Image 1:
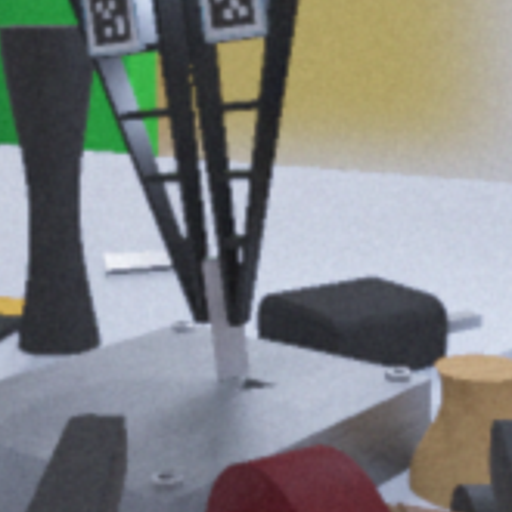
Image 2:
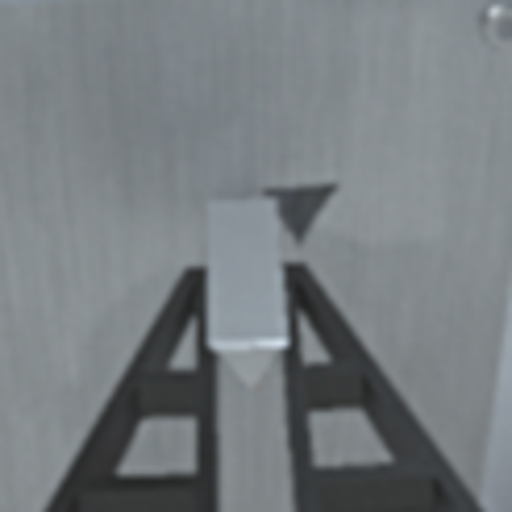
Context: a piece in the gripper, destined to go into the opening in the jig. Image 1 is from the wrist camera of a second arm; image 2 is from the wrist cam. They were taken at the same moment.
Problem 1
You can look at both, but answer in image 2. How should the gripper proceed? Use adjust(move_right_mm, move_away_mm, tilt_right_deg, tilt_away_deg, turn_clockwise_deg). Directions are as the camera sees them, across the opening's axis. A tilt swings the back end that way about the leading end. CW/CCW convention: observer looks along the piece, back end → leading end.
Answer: adjust(6.9, 2.0, 7, 1, 2)
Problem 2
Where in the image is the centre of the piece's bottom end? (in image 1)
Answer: [230, 376]
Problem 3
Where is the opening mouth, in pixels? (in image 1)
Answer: [253, 384]
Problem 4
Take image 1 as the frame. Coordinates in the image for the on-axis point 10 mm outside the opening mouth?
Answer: [253, 342]
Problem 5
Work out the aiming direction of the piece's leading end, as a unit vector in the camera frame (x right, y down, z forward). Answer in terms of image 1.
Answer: [0.12, 0.99, 0.10]
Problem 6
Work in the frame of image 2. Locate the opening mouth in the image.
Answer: [299, 207]
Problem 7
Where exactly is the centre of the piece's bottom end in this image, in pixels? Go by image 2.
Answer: [242, 214]
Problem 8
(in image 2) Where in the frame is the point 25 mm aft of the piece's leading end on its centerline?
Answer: [248, 341]
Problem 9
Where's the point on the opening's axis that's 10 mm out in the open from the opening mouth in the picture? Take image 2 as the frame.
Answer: [314, 251]
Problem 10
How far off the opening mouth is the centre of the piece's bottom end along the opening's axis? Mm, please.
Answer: 0.5 mm
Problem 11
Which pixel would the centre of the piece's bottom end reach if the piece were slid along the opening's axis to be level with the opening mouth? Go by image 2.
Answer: [242, 211]
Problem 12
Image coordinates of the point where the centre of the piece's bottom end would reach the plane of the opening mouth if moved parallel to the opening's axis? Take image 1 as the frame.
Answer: [230, 378]
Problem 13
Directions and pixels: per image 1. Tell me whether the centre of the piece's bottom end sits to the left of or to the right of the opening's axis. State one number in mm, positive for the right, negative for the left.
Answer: -5.4
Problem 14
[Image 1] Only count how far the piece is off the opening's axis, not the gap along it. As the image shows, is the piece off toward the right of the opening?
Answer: No
